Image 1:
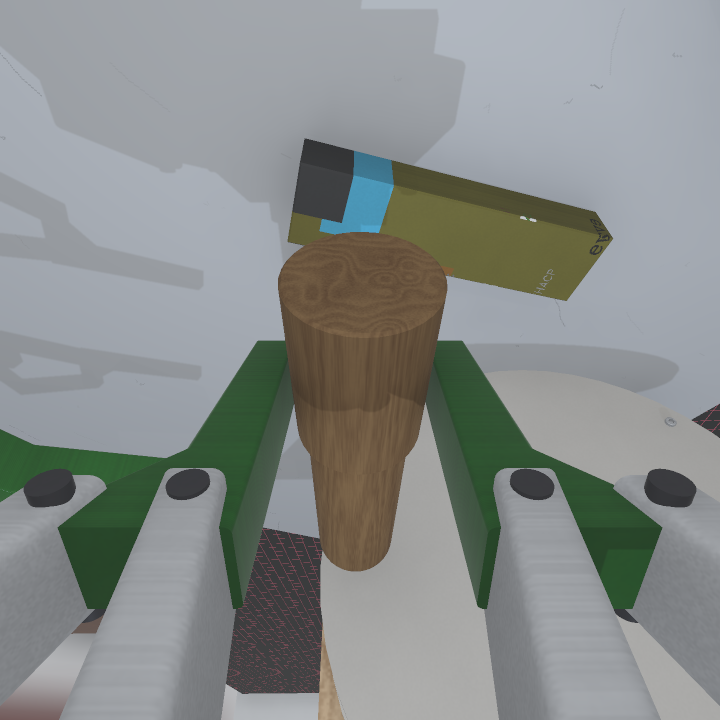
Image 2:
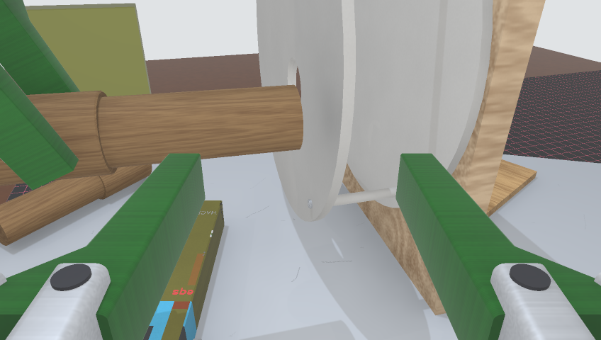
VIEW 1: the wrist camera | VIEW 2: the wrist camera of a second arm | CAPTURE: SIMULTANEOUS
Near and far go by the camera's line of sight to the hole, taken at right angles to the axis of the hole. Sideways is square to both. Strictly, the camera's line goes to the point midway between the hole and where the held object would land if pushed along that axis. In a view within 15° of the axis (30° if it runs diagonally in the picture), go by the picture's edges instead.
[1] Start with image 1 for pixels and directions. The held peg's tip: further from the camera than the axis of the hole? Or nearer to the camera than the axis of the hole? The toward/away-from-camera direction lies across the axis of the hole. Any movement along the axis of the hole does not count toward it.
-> nearer
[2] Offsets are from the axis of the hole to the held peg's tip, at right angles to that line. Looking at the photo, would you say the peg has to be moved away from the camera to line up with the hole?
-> Yes
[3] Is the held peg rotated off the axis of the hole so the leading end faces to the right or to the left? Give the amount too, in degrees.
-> left, 1 deg
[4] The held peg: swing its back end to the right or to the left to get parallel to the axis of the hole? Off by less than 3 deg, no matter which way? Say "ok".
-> ok
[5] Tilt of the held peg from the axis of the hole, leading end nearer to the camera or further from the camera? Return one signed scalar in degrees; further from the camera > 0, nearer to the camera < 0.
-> 0
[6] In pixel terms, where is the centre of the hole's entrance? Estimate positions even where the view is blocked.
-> (514, 532)
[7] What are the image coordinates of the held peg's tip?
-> (355, 534)
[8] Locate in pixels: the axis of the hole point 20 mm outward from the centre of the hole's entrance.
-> (530, 506)
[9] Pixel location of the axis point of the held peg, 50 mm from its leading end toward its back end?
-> (357, 450)
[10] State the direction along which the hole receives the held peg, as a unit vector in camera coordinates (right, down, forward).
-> [0.00, 0.68, 0.73]
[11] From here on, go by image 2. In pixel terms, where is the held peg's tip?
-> (295, 117)
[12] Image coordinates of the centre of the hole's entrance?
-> (293, 86)
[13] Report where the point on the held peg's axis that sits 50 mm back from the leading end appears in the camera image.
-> (148, 129)
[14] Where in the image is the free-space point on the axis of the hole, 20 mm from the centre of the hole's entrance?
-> (253, 89)
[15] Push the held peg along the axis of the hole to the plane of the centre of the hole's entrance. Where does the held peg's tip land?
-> (330, 114)
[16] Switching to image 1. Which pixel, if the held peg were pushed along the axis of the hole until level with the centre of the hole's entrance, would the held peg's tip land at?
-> (355, 549)
